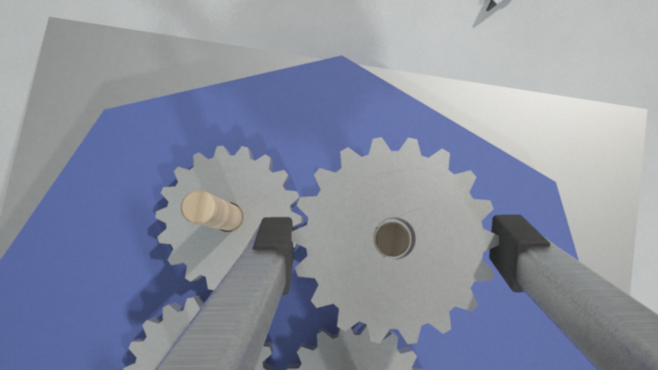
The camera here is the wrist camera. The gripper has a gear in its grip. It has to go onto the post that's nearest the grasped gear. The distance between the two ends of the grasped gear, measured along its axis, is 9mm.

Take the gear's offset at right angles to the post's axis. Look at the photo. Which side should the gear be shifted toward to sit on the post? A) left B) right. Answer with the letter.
B

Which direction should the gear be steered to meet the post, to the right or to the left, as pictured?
It should be steered to the right.

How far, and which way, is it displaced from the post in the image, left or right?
0.8 mm left
